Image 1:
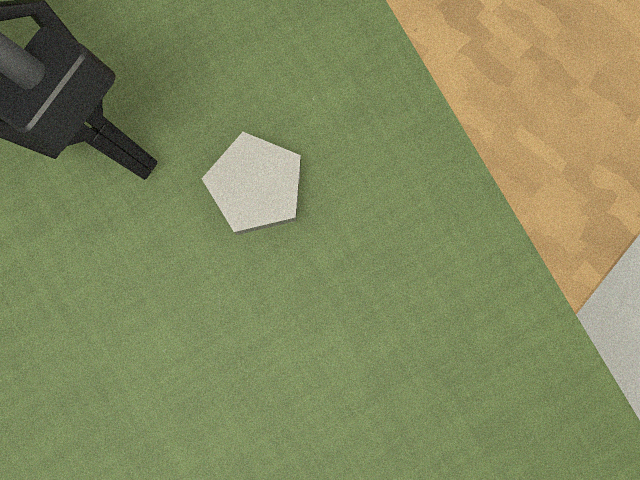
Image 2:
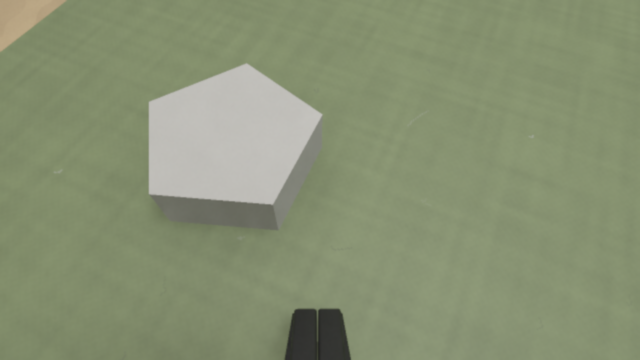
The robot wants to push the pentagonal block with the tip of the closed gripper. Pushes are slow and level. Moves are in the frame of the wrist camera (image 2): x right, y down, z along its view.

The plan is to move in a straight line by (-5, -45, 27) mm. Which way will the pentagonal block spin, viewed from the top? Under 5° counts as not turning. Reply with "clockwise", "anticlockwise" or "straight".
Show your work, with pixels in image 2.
The push goes from (317, 329) to (302, 159).
In image 2, it goes mostly up.
The center of mass is at (234, 147). Projected to the push's height, it's at (235, 151).
The push's line passes right of the center of mass.
Pushing up, right of the center of mass, turns it counterclockwise.
Answer: anticlockwise
